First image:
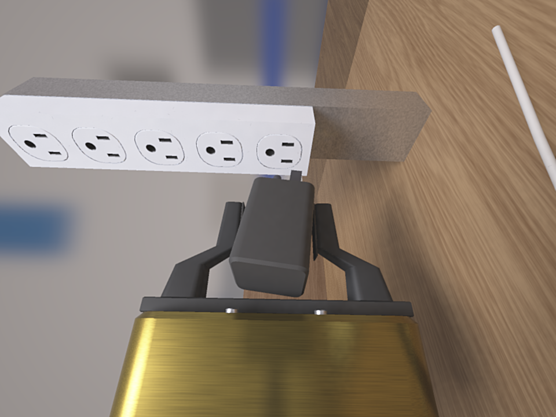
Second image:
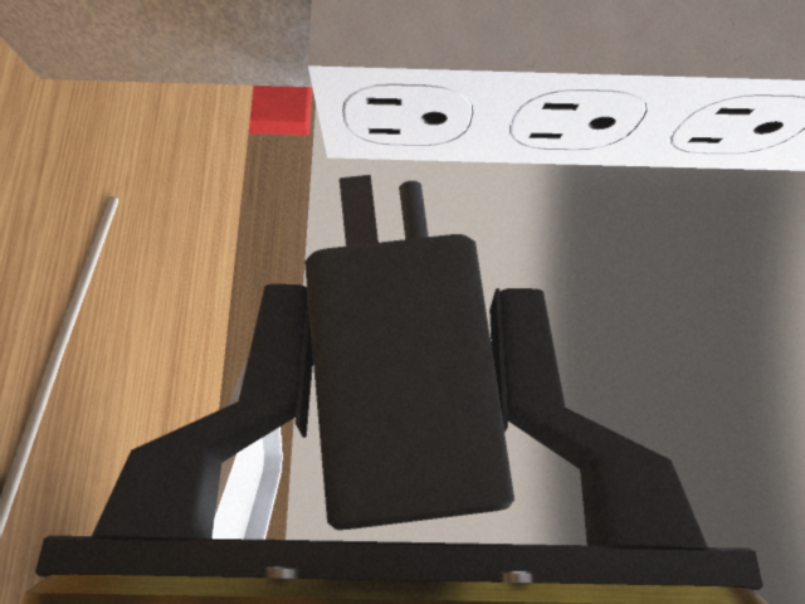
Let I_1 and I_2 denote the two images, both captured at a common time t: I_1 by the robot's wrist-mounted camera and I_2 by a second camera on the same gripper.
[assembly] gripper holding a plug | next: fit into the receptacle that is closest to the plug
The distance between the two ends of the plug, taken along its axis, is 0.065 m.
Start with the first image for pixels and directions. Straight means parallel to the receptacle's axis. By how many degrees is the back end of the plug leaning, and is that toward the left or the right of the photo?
8°, toward the left.
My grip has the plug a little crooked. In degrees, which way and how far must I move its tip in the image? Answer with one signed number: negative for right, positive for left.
8°
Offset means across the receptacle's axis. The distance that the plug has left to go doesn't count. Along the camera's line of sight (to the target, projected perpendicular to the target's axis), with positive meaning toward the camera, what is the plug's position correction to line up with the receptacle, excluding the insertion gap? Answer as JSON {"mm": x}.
{"mm": 5}
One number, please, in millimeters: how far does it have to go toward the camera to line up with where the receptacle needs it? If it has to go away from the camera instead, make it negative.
+5 mm
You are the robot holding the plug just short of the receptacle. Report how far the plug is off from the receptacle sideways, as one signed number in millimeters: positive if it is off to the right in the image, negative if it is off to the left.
+5 mm
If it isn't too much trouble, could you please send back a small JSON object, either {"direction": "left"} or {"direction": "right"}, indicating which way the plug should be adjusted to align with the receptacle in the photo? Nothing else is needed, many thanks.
{"direction": "left"}
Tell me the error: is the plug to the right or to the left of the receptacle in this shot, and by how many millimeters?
To the right, 5 millimeters
